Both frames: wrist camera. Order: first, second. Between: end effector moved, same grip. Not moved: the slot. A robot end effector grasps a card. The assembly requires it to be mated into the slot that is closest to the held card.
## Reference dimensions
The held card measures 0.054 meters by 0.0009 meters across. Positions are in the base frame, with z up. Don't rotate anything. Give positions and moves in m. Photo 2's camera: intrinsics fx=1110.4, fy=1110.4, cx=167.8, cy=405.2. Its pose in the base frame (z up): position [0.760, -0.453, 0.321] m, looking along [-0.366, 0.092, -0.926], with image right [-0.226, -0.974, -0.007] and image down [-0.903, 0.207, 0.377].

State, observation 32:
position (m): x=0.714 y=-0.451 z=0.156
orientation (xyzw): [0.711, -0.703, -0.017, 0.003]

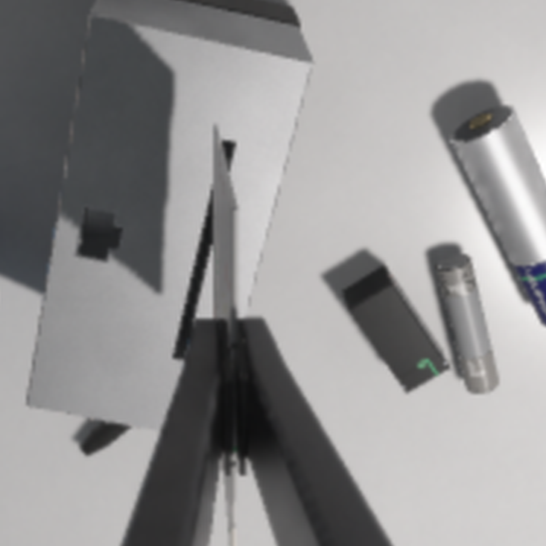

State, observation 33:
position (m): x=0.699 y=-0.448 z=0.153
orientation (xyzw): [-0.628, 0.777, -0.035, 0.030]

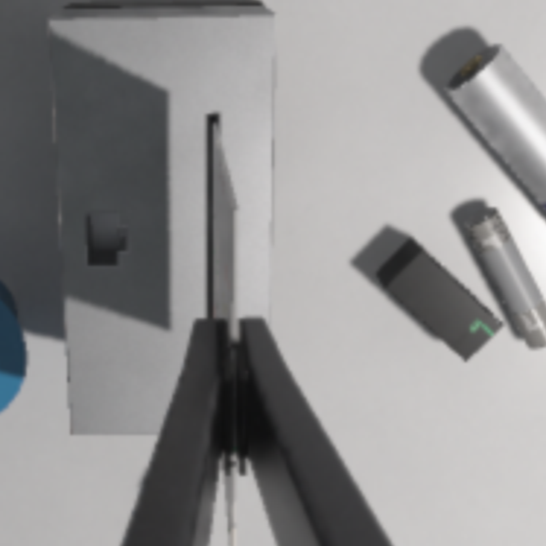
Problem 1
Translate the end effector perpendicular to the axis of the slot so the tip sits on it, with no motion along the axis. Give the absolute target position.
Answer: x=0.698 y=-0.448 z=0.153
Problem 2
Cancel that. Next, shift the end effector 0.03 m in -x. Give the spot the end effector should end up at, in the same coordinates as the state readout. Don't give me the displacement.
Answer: x=0.669 y=-0.448 z=0.153
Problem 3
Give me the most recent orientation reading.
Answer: [-0.628, 0.777, -0.035, 0.030]
